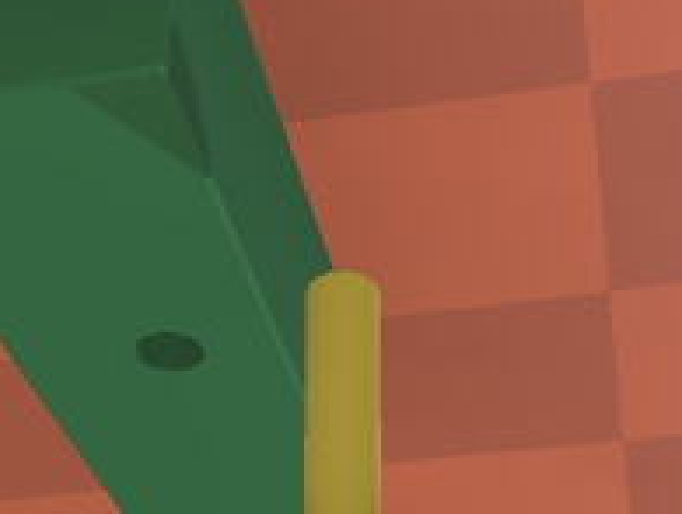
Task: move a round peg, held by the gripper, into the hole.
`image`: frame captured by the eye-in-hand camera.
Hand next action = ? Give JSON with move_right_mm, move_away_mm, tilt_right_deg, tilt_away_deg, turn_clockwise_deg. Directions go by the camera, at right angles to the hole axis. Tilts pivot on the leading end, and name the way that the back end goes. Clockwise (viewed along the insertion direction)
{"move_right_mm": -19.7, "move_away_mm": 24.8, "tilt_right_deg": 0, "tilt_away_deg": 0, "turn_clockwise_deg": 0}

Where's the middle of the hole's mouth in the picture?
(169, 351)

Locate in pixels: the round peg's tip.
(342, 283)

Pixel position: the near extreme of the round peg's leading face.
(344, 269)

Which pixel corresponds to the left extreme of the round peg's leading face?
(318, 282)

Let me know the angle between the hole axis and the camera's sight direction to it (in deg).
57

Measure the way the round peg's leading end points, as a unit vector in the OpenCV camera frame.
[0.00, -0.89, 0.45]

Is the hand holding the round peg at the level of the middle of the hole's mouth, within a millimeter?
no

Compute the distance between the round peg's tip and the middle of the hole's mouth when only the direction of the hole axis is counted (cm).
0.6

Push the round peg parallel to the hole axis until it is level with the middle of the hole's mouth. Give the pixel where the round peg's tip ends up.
(342, 236)

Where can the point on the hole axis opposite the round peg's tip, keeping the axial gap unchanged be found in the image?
(167, 395)

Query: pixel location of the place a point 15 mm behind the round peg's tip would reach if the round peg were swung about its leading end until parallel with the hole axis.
(342, 401)

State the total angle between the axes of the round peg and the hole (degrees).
0
